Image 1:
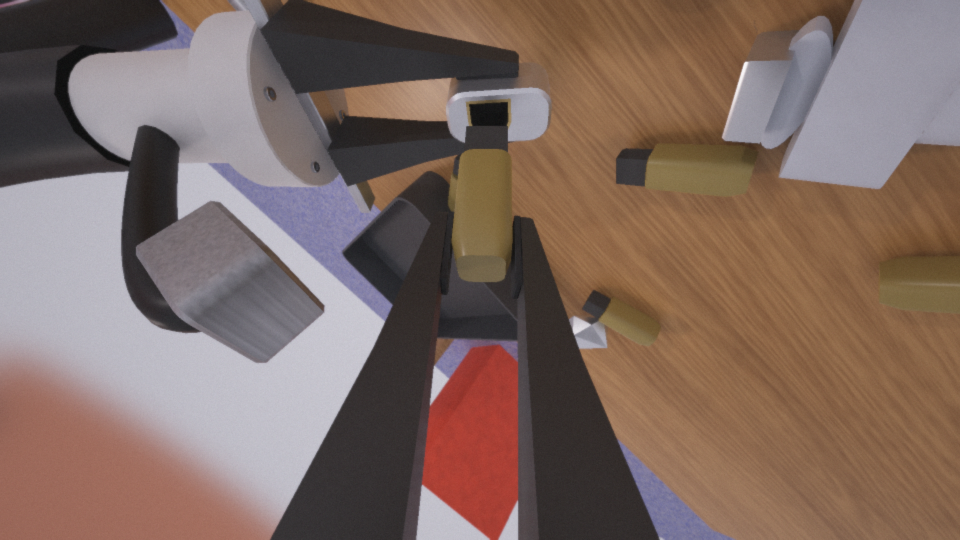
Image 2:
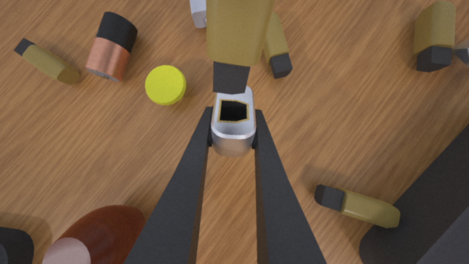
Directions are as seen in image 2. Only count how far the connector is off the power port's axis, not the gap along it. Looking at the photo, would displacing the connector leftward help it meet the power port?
No
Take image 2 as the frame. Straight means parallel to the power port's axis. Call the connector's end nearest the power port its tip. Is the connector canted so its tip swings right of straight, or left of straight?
Left
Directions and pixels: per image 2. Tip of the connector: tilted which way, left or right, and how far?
3° to the left
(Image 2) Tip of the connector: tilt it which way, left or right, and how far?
3° to the right
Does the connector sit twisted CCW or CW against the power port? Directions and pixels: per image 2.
It sits twisted 3° CW.
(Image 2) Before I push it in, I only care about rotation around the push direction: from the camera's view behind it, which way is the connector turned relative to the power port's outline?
Clockwise
